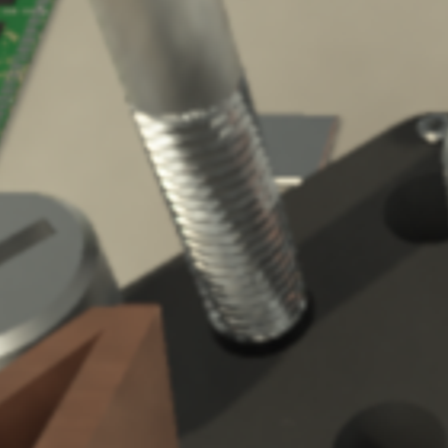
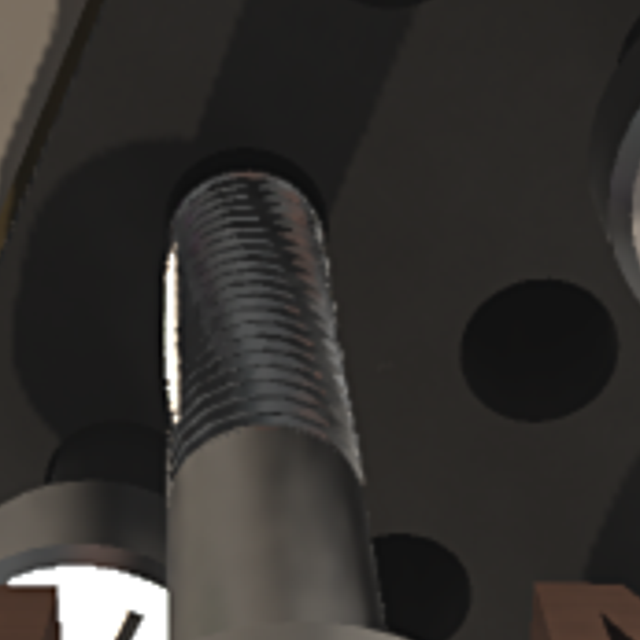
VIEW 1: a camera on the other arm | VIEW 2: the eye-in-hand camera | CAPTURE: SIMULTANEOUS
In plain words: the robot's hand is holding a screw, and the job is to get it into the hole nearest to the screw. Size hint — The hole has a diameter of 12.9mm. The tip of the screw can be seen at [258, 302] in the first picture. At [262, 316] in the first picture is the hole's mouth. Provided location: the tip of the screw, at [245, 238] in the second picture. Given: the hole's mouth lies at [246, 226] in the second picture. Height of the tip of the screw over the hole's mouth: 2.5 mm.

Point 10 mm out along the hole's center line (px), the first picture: [244, 260]
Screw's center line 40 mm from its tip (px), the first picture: [177, 60]
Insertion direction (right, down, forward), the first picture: [0.09, 0.71, 0.70]
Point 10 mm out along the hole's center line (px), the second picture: [242, 275]
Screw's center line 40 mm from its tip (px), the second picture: [267, 529]
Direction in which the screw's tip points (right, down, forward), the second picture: [-0.06, -0.52, 0.85]
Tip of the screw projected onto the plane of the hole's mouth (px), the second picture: [246, 226]
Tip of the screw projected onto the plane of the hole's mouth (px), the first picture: [262, 316]

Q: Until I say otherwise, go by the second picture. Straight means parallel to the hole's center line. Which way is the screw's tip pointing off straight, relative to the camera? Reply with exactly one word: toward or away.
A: toward

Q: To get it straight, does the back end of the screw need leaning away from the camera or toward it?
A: Toward the camera

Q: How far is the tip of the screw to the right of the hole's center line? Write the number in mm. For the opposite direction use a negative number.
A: 0.0

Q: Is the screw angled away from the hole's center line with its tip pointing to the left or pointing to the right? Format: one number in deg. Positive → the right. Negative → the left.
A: -3.6

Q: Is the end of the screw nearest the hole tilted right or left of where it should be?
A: left

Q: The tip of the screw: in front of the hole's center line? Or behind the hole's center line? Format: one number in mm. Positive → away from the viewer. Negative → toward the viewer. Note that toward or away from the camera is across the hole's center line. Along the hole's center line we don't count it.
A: 0.0
